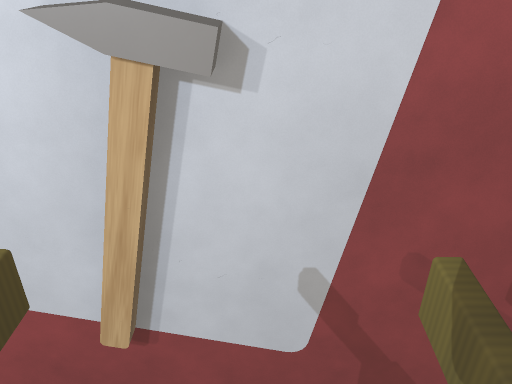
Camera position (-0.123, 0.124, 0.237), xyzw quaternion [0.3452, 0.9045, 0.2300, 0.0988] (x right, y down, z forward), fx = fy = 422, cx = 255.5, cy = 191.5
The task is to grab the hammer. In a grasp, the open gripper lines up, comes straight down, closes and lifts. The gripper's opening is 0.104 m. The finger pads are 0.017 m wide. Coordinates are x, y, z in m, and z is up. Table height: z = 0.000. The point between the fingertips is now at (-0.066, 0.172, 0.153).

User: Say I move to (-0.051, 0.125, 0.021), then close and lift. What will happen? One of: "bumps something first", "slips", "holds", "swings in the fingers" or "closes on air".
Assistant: slips

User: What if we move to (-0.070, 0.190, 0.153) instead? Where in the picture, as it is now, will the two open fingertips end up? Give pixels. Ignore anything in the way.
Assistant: (88, 310) and (471, 317)

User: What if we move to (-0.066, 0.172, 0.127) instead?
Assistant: (64, 223) and (396, 229)

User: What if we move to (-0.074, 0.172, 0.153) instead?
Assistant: (41, 262) and (453, 269)

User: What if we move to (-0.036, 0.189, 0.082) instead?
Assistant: (99, 230) and (333, 234)

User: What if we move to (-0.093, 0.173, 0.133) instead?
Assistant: (115, 186) and (486, 191)

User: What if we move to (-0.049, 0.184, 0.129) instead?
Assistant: (61, 277) and (373, 282)
